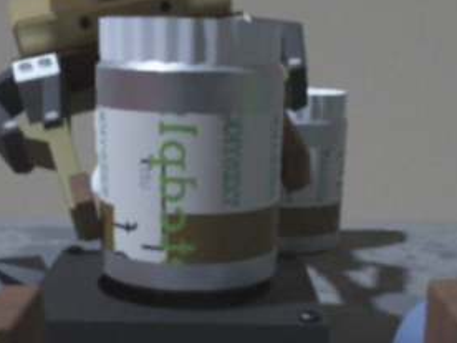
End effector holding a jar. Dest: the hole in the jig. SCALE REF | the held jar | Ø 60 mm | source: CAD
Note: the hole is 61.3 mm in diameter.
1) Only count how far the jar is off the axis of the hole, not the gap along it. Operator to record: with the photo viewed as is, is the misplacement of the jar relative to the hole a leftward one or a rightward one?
Rightward
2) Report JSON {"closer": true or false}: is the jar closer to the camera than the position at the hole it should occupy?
{"closer": true}
